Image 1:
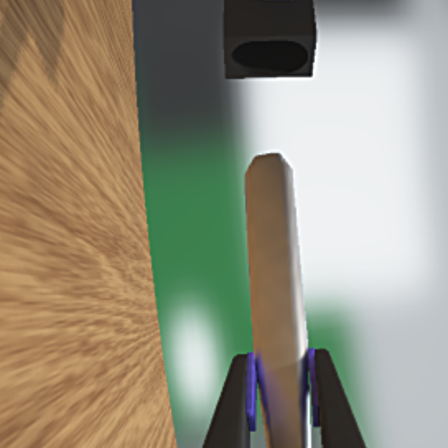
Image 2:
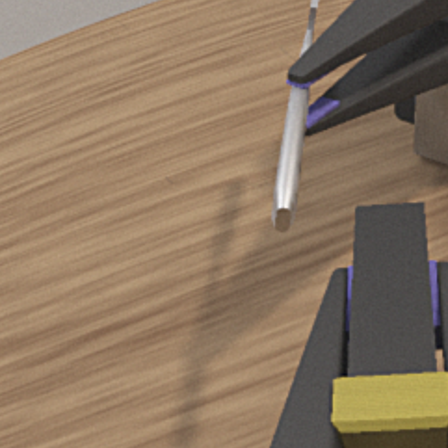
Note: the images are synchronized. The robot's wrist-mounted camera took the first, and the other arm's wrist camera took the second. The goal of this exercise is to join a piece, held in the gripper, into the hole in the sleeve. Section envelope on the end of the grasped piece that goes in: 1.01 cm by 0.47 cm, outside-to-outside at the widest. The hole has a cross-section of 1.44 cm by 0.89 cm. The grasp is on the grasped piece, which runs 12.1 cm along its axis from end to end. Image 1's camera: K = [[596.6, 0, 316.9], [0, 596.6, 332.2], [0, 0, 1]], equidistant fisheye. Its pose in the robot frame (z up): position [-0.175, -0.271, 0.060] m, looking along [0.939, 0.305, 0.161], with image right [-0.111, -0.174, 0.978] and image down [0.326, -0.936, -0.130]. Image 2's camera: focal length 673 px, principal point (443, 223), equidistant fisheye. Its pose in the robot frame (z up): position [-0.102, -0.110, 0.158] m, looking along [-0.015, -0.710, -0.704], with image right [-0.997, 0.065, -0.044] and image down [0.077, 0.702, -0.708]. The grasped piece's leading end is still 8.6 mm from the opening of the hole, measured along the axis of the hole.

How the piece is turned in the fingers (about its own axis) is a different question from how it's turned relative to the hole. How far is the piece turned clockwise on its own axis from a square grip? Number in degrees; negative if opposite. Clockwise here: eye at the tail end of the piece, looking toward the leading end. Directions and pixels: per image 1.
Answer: -10

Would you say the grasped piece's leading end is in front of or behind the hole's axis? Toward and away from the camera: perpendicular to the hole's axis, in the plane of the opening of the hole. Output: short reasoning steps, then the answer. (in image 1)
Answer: Image 1: leading end at (267, 157), hole at (269, 57)
Image 2: leading end at (282, 220), hole at (393, 242)
Let g be the gap along the axis, d the offset away from image 1's camera, and s the offset to the right in image 1
s ≈ -1.3 mm
In image 1 it looks 20.6 mm out along the axis: 0.71 g + 0.71 d + 0.01 s = 20.6
In image 2 it looks -20.6 mm across the axis (right is positive): -1.0 d - 0.01 s = -20.6
Solving: g = 8.4 mm, d = 20.6 mm
=> behind

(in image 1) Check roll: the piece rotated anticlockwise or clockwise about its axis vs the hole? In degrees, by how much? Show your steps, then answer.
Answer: Across its leading end, its midline runs from (253, 159) to (281, 154)
Matched to the hole, that would run from (252, 157) to (282, 156)
So it's rolled about 15° anticlockwise
=> anticlockwise, 15 degrees

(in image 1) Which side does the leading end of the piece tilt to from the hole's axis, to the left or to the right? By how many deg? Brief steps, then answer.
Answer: Leading end at (267, 157)
50 mm back along its center line: (284, 398)
If it were straight, that would be at (280, 396)
The difference has a component of 3.5 px to the right
At about 5.68 px/mm, that's 3.5 / 5.68 = 0.6 mm
Its tail end leans asin(0.6 / 50) = 1° that way, so its leading end points to the left
=> left, 1 degree

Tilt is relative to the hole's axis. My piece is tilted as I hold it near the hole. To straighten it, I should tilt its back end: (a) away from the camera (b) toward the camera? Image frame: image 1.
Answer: b

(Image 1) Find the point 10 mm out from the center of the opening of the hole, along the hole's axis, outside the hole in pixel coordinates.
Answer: (271, 96)

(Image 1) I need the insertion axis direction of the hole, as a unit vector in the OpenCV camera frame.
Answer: [-0.08, -0.95, 0.31]

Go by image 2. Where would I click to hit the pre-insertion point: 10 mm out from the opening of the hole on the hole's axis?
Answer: (392, 207)

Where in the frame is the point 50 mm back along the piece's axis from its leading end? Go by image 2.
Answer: (300, 90)

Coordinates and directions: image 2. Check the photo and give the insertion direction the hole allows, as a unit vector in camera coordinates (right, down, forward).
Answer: [0.07, 0.63, -0.77]

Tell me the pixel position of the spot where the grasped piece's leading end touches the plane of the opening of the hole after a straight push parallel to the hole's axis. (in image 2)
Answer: (277, 250)

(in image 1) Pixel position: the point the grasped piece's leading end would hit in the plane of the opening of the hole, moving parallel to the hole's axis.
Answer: (266, 124)
